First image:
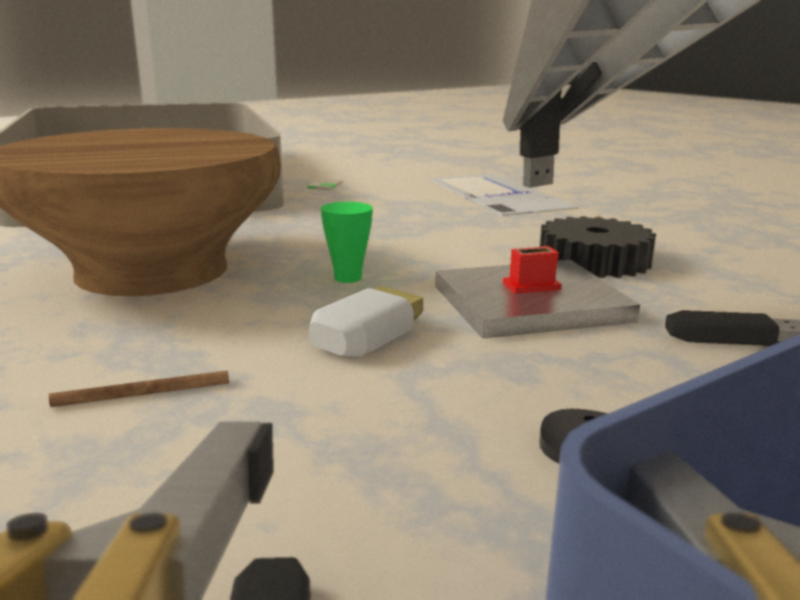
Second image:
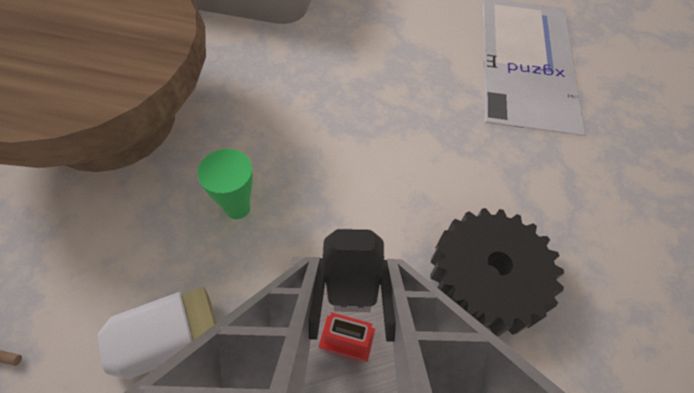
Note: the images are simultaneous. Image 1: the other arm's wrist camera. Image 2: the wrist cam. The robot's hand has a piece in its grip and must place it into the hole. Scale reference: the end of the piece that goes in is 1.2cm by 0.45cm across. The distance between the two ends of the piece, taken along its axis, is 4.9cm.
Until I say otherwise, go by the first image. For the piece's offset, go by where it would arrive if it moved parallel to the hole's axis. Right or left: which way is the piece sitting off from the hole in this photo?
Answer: left

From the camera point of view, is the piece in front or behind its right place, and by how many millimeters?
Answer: Behind, 0.6 mm

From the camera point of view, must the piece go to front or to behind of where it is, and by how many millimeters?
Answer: To front, 0.6 mm

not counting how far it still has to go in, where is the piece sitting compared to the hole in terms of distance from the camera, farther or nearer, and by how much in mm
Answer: farther, 0.6 mm

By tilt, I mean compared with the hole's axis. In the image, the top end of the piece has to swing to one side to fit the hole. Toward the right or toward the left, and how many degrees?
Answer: Toward the right, 3°
